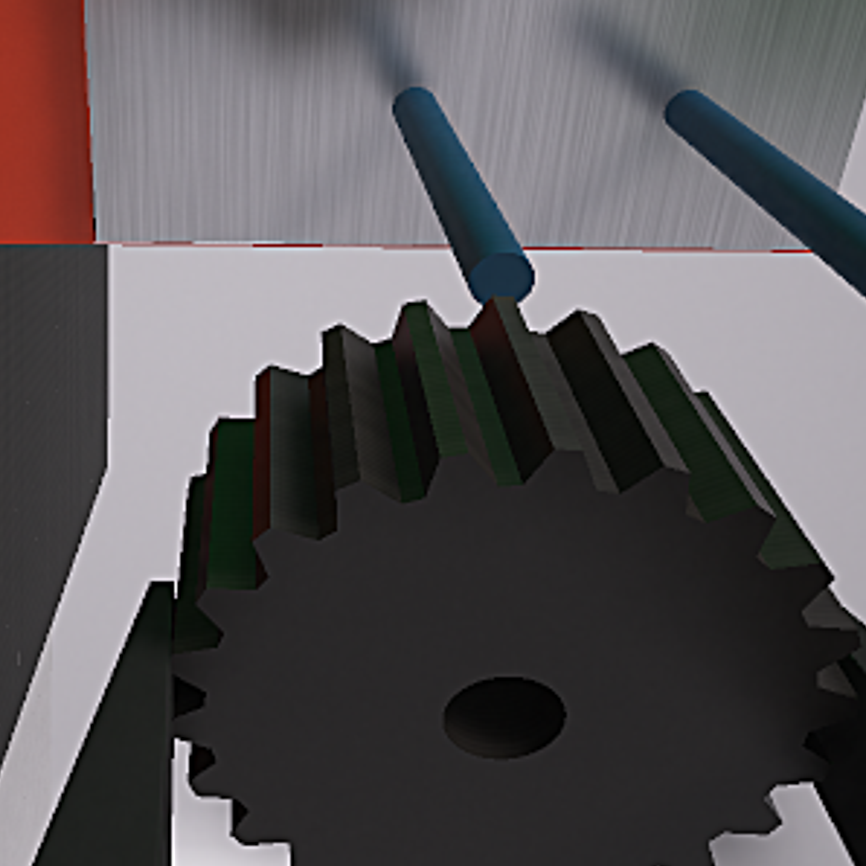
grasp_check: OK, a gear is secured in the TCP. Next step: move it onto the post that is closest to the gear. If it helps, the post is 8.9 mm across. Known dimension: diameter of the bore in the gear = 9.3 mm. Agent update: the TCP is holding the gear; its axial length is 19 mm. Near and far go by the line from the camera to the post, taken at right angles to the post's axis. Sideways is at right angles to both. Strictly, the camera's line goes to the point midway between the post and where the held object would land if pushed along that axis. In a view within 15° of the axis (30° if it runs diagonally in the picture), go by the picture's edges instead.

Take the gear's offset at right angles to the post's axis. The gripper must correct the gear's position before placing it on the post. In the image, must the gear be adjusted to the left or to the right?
To the right
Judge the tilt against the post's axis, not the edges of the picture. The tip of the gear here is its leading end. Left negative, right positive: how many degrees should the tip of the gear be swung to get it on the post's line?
-2°
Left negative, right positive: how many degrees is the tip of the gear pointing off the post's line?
2°
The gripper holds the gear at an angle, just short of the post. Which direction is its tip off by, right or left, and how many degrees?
Right, 2 degrees
